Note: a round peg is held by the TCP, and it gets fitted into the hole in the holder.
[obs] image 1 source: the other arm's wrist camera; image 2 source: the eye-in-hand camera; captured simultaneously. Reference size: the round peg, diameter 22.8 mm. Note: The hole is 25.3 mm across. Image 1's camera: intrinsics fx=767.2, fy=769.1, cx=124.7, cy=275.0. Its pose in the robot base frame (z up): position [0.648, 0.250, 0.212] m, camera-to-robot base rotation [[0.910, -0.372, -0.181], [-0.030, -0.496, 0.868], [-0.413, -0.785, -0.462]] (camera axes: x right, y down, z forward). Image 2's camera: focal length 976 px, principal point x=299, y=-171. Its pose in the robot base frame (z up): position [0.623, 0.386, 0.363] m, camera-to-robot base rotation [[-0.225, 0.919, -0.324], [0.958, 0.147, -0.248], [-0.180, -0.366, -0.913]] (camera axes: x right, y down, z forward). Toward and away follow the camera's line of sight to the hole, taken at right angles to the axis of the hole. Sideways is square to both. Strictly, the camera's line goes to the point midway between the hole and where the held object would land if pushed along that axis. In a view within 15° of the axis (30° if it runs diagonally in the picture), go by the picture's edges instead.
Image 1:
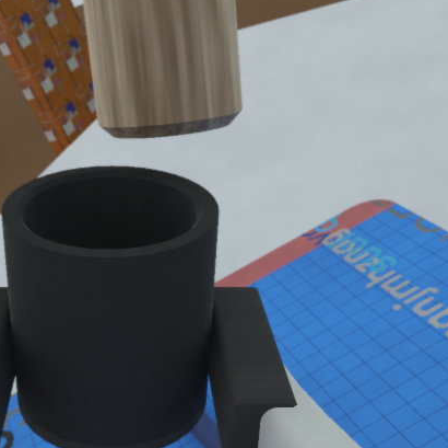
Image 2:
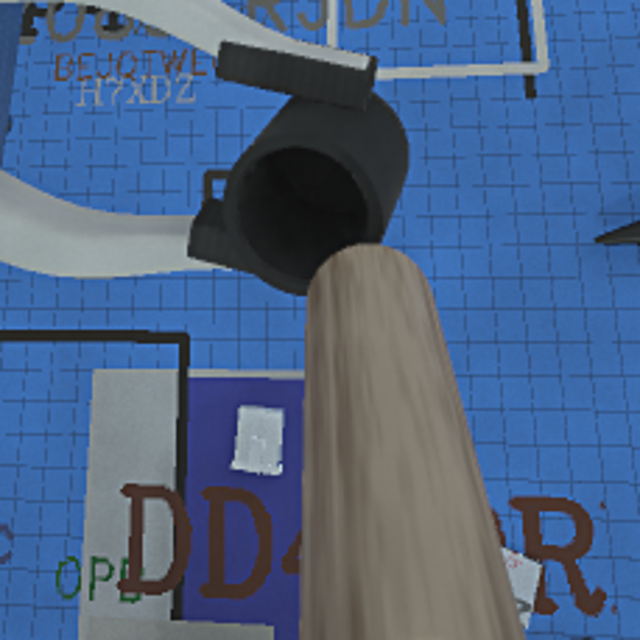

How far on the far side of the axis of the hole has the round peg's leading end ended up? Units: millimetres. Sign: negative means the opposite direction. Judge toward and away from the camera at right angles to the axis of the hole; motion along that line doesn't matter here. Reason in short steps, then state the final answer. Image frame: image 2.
Image 2: leading end at x=369, y=303, hole at x=300, y=215
Image 1: leading end at x=170, y=129, hole at x=110, y=205
Let g be the gap along the axis, d the offset away from image 2's camera, and s the offset to the right in image 2
s ≈ 17.8 mm
In image 2 it looks 5.8 mm out along the axis: 0.47 g + 0.88 d - 0.08 s = 5.8
In image 1 it looks 12.0 mm out along the axis: 0.91 g - 0.11 d + 0.4 s = 12.0
Solving: g = 6.0 mm, d = 5.0 mm
Final answer: 5.0
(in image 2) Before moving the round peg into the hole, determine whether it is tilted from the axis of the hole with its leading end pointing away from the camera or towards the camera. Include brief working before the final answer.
Leading end at x=369, y=303
50 mm back along its center line: x=391, y=484
If it were straight, that would be at x=296, y=503
The difference has a component of 58.0 px towards the camera
At about 7.03 px/mm, that's 58.0 / 7.03 = 8.3 mm
Its rear end leans asin(8.3 / 50) = 10° that way, so its leading end points away from the camera
Final answer: Away
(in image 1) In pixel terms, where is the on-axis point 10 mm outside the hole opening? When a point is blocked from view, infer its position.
x=109, y=139
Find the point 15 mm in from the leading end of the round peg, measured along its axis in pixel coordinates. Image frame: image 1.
x=161, y=30
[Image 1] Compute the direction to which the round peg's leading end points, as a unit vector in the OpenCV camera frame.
[0.11, 0.95, 0.28]
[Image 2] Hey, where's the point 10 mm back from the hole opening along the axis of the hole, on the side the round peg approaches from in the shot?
x=286, y=239
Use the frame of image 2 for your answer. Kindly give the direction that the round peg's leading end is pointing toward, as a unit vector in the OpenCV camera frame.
[0.02, 0.03, 1.00]
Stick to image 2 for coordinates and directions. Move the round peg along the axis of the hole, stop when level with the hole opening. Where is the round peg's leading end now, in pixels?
x=375, y=287
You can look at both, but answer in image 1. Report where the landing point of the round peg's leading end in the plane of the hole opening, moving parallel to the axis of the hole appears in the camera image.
x=169, y=164
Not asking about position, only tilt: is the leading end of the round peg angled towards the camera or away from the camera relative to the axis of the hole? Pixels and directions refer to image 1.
Towards
